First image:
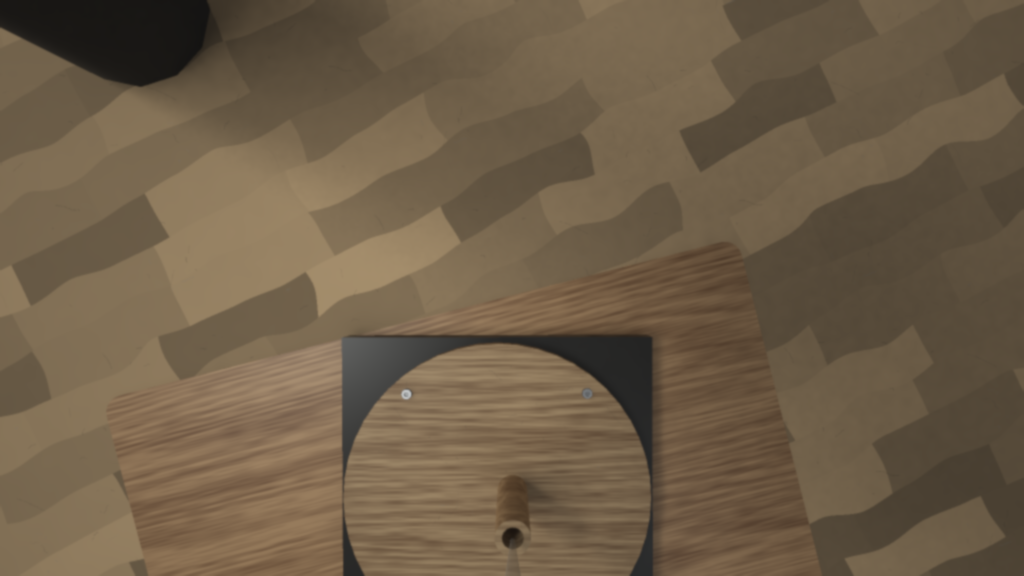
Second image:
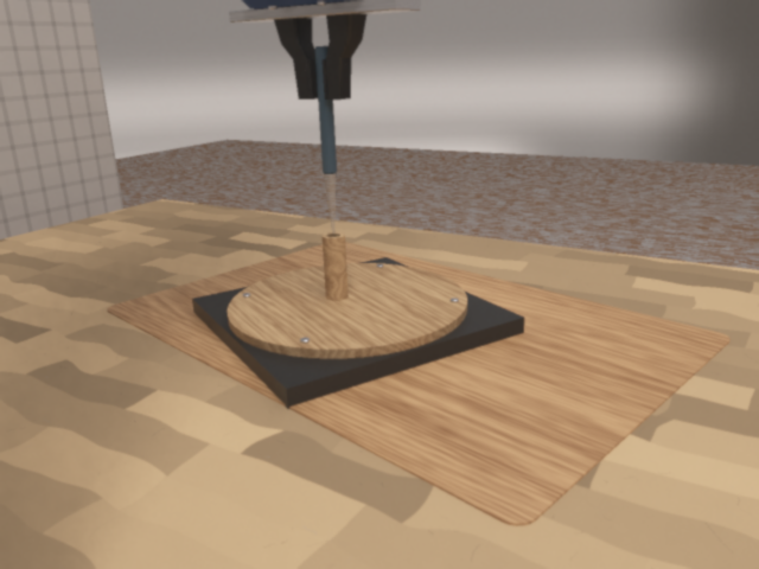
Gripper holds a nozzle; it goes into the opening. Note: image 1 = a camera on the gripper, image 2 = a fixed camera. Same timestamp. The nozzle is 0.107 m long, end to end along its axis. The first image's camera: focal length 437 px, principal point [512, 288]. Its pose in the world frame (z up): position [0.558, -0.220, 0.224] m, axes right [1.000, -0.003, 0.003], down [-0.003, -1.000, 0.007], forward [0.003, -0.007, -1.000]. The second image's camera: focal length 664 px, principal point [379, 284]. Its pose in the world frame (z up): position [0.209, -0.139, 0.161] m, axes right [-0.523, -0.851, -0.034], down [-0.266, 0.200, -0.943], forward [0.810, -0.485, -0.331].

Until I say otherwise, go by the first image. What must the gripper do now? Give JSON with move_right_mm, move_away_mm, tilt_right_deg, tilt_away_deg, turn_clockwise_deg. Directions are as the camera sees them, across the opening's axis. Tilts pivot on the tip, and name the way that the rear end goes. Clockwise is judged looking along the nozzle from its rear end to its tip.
{"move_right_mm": 0.0, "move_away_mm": 0.0, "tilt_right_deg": 0, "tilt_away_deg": 0, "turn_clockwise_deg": 0}
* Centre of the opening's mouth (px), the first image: [512, 538]
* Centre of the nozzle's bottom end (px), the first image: [512, 540]
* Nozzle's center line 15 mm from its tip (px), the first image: [512, 565]
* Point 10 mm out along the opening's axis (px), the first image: [512, 554]
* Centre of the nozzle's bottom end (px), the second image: [333, 233]
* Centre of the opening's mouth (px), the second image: [333, 235]
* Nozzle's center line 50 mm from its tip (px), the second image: [328, 150]
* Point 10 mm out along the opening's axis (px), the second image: [332, 219]
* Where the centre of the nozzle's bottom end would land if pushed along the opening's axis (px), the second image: [333, 235]
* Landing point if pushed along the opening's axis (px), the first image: [512, 538]

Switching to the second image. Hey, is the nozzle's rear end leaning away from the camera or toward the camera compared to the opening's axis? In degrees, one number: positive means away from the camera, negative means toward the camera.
0
